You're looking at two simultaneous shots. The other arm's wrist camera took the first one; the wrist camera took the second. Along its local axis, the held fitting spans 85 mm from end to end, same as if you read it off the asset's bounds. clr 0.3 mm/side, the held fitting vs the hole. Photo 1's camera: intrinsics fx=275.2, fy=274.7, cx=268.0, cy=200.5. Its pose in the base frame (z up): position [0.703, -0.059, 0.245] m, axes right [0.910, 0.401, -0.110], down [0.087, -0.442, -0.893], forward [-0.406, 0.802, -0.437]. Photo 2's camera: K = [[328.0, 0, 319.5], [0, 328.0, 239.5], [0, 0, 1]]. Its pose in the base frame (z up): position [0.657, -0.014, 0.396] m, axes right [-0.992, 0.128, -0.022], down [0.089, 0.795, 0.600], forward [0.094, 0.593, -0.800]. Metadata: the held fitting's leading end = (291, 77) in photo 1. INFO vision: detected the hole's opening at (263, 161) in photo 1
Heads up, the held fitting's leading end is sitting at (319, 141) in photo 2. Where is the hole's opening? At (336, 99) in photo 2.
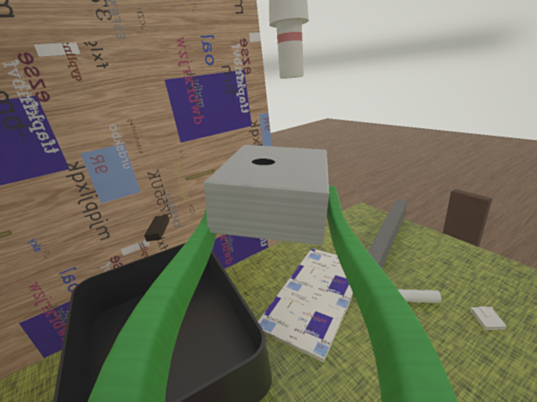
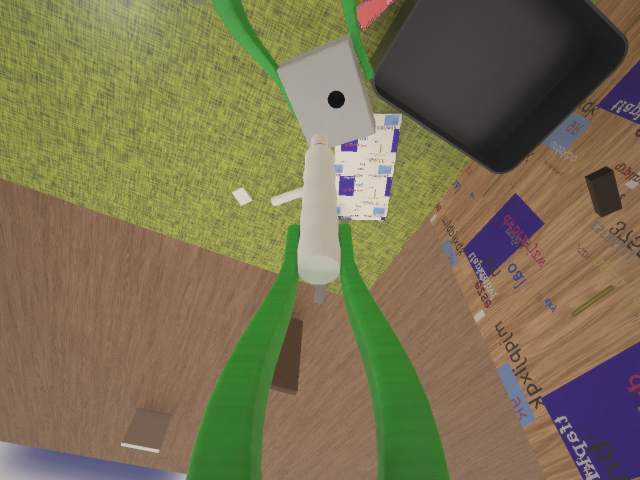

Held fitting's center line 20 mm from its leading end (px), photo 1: (288, 11)
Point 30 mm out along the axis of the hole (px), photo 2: (330, 121)
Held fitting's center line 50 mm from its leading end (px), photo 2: (319, 200)
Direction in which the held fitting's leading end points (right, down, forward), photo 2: [0.00, -0.66, 0.75]
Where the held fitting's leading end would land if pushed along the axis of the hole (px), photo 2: (326, 118)
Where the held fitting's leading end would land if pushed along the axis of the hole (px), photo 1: (287, 157)
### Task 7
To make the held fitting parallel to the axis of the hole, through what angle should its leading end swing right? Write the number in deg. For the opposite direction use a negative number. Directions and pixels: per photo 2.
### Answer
7
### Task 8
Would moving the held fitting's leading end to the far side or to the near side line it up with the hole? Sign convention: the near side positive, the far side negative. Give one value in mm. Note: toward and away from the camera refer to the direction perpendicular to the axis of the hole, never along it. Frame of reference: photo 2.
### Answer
11.1
